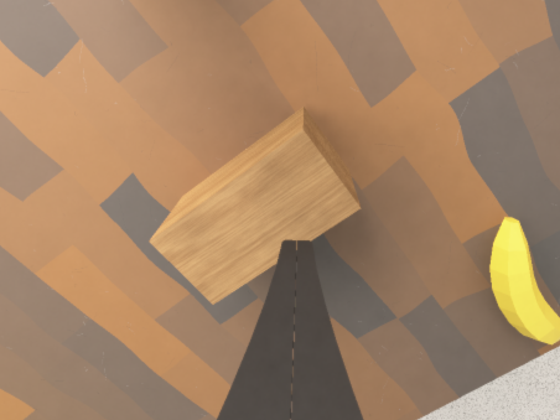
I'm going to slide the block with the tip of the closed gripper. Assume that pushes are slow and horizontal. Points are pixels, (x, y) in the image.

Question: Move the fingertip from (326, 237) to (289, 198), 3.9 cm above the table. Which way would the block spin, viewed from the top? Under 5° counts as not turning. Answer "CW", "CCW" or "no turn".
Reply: CCW
